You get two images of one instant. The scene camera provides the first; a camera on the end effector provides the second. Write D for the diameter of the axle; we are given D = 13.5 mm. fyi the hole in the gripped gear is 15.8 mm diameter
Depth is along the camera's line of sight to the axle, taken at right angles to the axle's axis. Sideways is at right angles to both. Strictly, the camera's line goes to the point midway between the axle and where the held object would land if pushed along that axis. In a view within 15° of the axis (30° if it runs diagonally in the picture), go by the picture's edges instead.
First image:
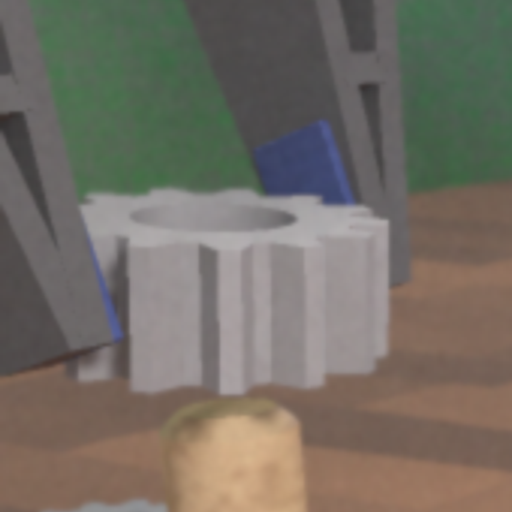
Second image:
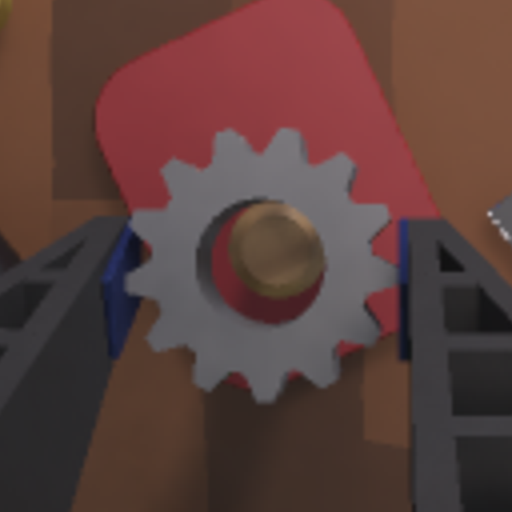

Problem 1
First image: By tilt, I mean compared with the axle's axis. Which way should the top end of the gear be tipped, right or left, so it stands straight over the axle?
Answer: It should be tipped left.

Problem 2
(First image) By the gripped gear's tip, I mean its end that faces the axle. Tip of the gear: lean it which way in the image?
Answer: Right

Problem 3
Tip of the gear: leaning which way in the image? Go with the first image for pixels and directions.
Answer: Left

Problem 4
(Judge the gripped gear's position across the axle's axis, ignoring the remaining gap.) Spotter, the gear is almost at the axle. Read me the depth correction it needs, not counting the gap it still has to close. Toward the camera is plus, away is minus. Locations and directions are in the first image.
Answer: +1.0 mm

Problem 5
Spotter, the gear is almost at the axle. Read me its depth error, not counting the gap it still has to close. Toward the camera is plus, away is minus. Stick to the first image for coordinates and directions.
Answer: -1.0 mm

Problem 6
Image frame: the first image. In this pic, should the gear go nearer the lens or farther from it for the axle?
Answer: Nearer

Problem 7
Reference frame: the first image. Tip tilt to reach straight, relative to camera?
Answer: 4° toward the camera.

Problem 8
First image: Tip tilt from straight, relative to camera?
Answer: 4° away from the camera.
